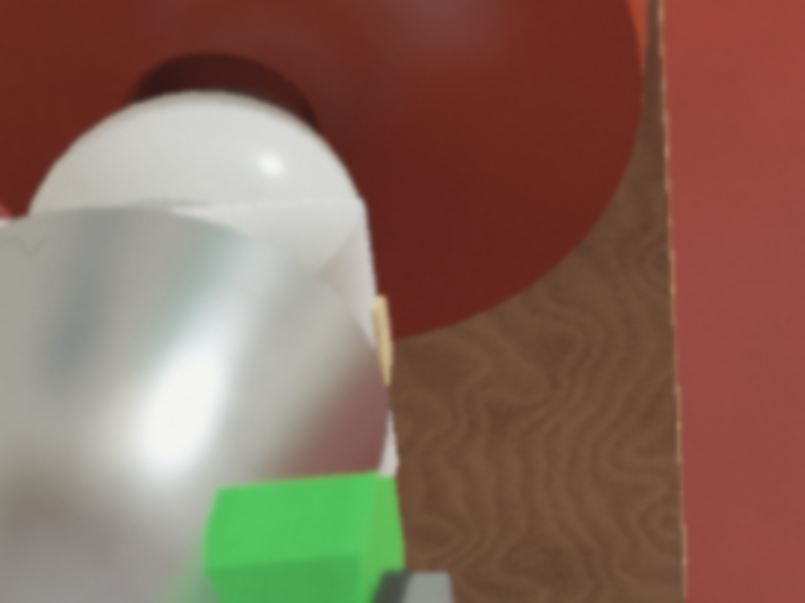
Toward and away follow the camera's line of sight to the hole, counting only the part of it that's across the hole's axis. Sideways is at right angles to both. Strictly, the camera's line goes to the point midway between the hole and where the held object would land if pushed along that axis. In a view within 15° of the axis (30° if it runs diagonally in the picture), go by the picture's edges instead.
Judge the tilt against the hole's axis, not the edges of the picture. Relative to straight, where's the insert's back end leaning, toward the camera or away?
It's leaning toward the camera.
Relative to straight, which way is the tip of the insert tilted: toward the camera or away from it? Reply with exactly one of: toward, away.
away
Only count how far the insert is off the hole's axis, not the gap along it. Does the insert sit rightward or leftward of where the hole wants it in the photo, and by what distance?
Rightward, 1.8 mm
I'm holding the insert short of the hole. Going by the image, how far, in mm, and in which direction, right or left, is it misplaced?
1.8 mm, right
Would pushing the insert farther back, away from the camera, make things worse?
No
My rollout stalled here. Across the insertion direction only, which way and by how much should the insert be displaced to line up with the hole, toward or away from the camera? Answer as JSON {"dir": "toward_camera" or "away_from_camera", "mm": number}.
{"dir": "away_from_camera", "mm": 1.1}
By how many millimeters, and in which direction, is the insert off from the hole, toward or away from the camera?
1.1 mm toward the camera
